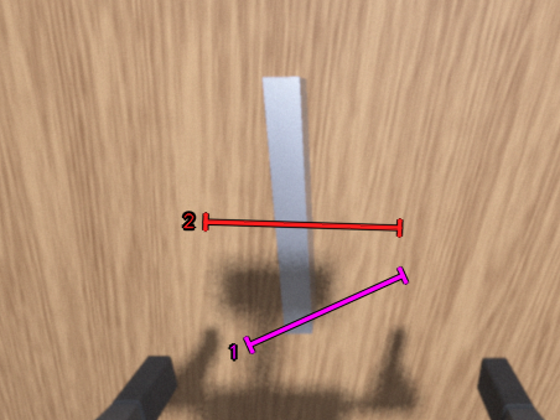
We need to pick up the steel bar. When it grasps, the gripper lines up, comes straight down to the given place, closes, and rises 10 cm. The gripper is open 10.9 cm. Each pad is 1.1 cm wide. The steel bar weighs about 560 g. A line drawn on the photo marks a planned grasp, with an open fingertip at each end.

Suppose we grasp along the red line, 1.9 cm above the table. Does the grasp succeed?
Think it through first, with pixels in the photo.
Open fingertips: (205, 221) and (399, 227)
Way in: clear.
The fingers overlap it by 1.2 cm from their tips.
Width at the pads: 1.7 cm
Once gripped, the pads press on it head-on.
Weight: about 560 g
Center of mass: (294, 215), 0.4 cm horizontally from the middle of where it's gripped
The pads can hold that.
Answer: Yes
